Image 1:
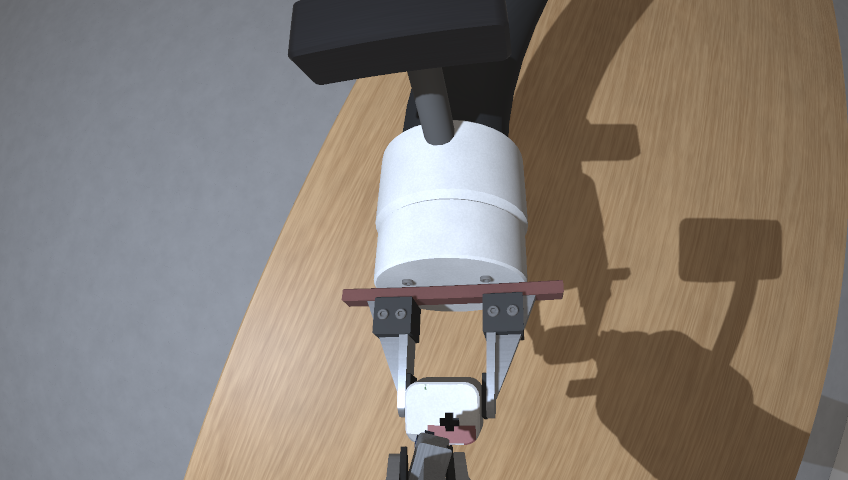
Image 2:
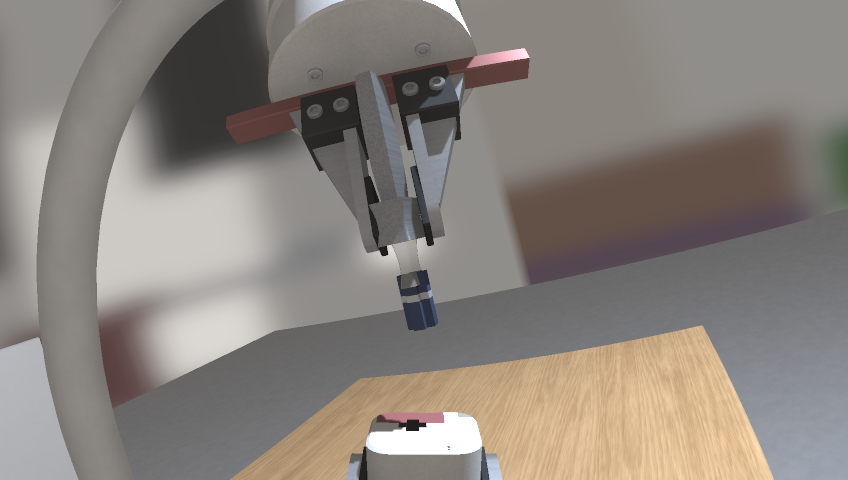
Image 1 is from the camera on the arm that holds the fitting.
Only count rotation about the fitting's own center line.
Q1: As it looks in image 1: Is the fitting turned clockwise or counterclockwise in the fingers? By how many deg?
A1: Clockwise, 16.0°
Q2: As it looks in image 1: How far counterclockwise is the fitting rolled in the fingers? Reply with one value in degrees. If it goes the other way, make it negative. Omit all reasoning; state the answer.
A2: -16.0
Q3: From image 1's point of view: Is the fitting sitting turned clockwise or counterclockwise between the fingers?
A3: Clockwise
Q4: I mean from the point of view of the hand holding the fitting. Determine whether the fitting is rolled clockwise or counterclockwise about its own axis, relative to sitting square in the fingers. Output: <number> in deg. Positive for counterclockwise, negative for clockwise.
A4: -16.0
